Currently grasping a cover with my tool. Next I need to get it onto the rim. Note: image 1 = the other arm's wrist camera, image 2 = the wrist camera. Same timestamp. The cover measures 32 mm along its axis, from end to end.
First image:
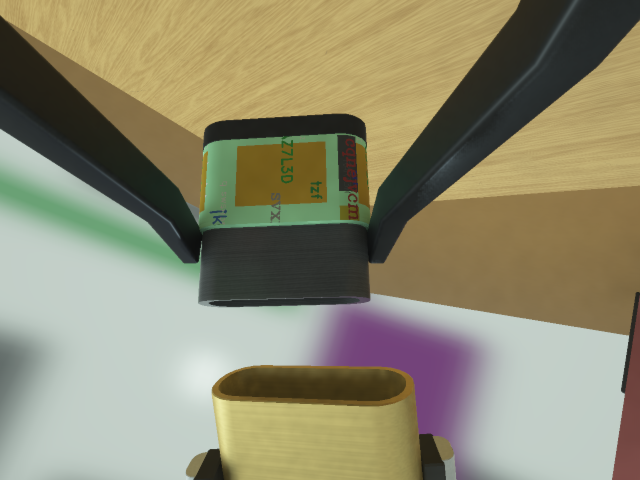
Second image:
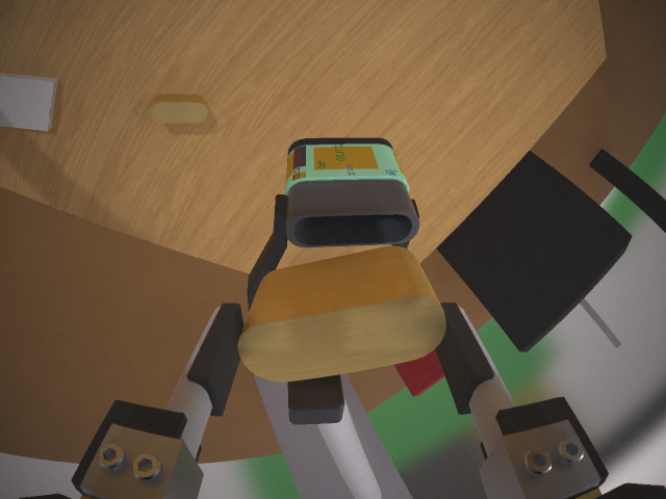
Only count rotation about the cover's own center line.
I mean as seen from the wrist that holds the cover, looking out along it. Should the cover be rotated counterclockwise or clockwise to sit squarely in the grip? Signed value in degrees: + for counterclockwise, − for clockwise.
-13
